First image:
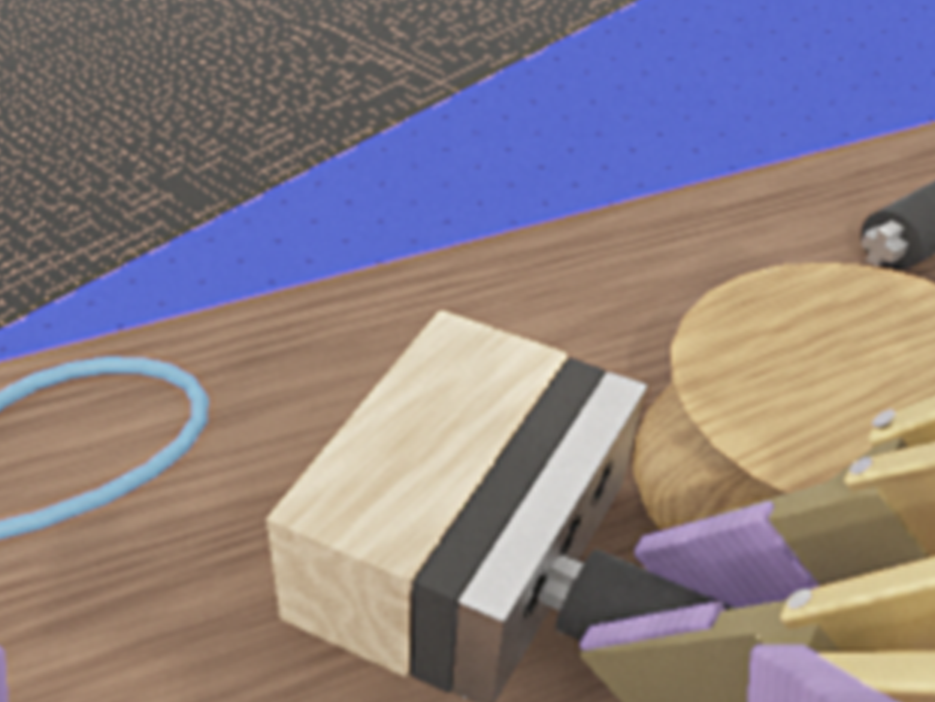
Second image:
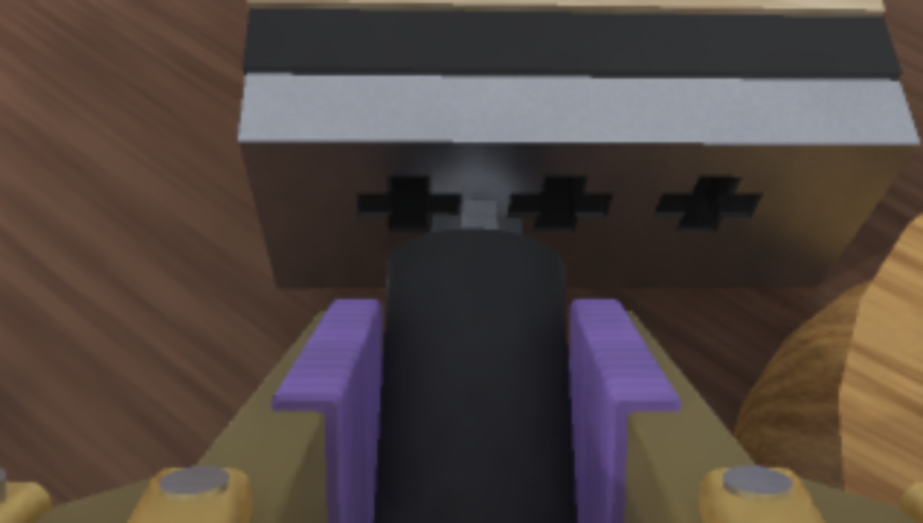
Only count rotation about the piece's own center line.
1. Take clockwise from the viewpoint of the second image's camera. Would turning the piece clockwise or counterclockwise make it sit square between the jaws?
Counterclockwise
